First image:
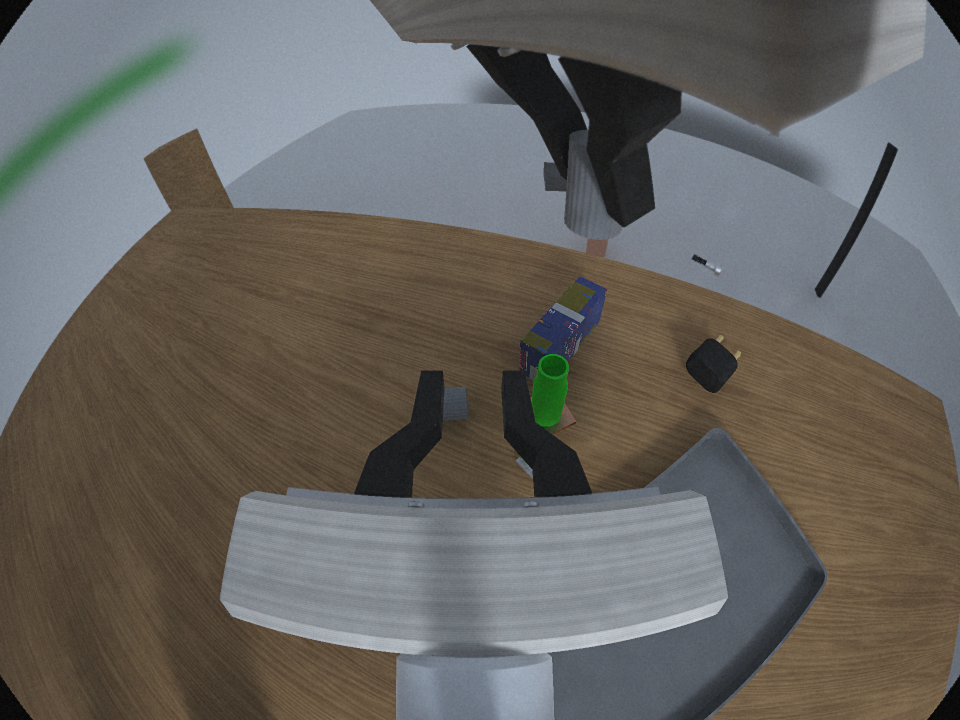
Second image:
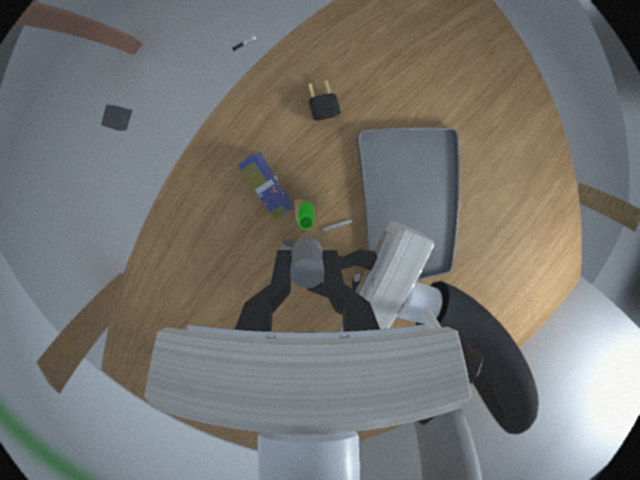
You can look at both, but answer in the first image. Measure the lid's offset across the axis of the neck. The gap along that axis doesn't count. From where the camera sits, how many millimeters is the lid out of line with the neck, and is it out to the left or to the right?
7.3 mm, to the right

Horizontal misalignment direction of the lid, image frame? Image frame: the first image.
right

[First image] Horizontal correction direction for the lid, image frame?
left

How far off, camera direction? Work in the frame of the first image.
3.2 mm too far from the camera.

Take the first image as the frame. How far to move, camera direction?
3.2 mm toward the camera.
